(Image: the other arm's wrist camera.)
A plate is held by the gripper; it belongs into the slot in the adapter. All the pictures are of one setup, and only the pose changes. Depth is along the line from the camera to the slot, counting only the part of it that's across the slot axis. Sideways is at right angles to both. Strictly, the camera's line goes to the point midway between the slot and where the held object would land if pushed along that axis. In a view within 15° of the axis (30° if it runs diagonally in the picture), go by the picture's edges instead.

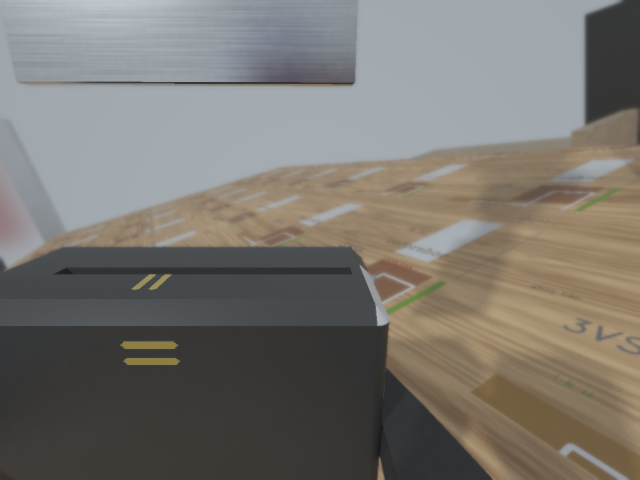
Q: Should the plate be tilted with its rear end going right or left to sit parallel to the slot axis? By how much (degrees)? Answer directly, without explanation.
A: Left, 0.2 degrees
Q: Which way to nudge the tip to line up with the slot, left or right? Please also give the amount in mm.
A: 0 mm
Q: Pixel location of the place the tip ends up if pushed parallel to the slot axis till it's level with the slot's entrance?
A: [205, 270]

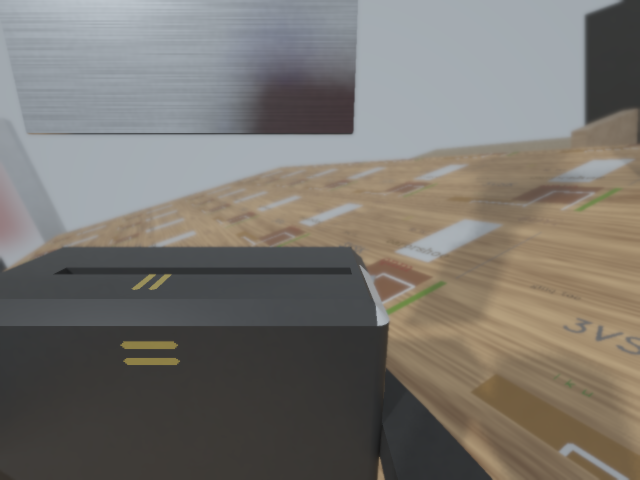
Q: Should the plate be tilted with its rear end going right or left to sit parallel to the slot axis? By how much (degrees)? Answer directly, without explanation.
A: 0.0 degrees
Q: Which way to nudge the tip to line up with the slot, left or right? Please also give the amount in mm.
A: 0 mm
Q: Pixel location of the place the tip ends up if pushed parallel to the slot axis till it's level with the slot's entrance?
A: [205, 270]

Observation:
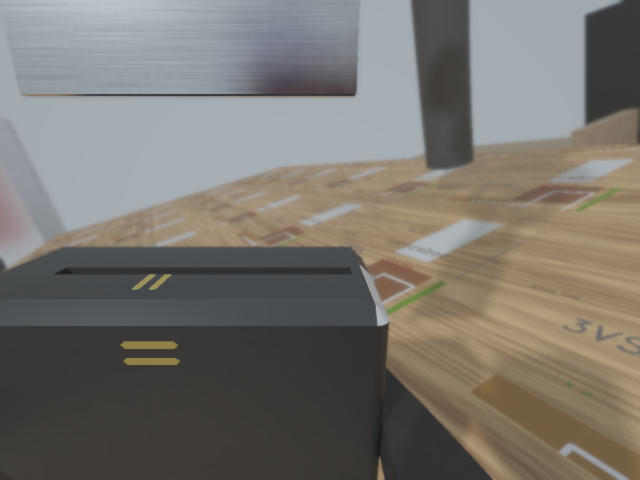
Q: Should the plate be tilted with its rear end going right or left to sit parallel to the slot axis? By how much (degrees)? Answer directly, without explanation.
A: 0.0 degrees
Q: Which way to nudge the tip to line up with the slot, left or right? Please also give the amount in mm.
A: 0 mm
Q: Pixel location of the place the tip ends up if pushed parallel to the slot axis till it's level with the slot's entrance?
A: [207, 270]

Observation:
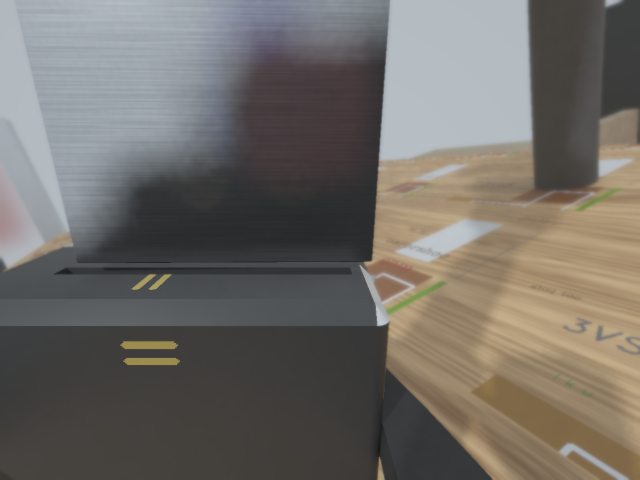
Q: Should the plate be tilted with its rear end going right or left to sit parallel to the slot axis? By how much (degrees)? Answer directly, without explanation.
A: Right, 0.5 degrees
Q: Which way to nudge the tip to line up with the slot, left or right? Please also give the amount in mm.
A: Left, 3 mm
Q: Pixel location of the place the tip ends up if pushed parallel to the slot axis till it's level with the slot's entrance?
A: [228, 270]

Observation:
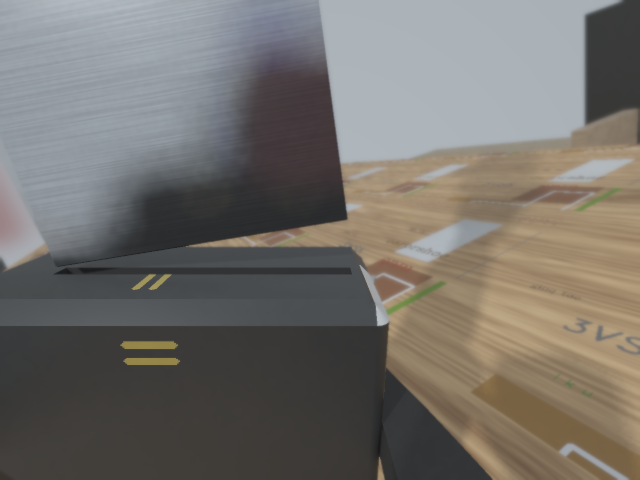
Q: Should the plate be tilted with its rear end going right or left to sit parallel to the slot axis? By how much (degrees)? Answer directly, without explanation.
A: Right, 9.3 degrees
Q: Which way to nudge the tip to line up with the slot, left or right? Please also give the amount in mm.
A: 0 mm
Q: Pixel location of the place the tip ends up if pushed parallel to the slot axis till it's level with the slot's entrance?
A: [204, 271]

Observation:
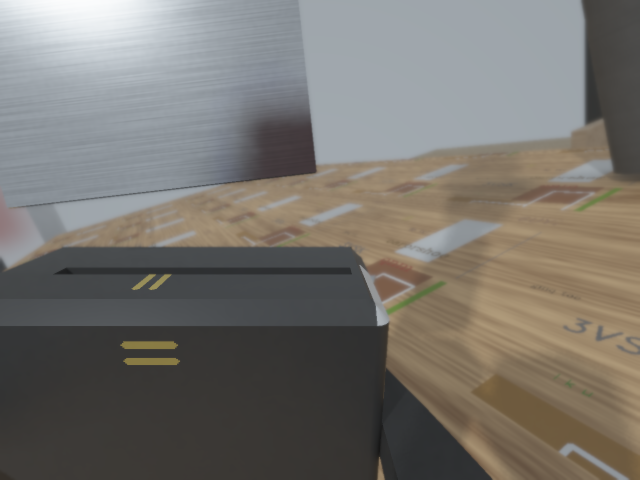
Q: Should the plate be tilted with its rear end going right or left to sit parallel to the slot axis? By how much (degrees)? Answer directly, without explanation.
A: Right, 4.6 degrees
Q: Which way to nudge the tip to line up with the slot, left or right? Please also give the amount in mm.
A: Right, 5 mm
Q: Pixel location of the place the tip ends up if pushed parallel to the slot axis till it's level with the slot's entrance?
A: [174, 270]

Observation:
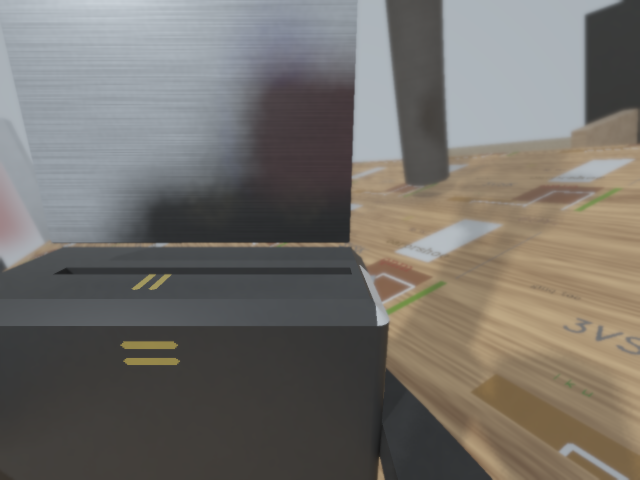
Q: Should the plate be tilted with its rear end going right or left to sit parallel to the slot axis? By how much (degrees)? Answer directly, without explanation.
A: Right, 0.2 degrees
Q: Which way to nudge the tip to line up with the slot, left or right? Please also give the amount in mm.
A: 0 mm
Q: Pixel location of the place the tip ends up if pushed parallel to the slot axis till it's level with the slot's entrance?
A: [205, 270]

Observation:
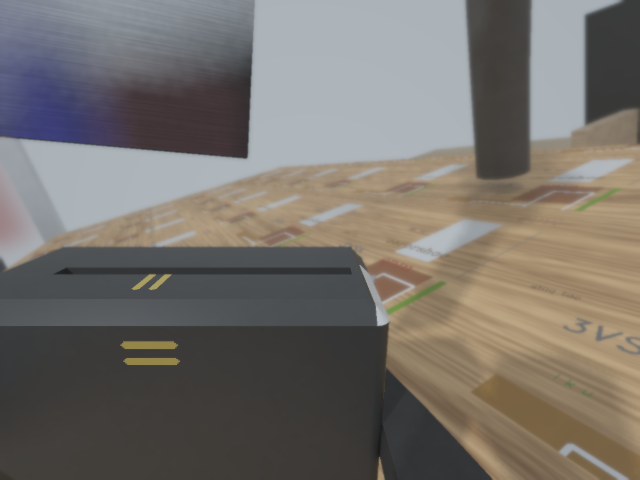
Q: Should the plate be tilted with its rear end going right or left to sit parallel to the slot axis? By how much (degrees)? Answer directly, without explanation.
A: Left, 5.6 degrees
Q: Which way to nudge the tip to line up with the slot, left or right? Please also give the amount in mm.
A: Right, 14 mm
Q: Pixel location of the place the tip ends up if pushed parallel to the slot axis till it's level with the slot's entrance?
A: [105, 274]
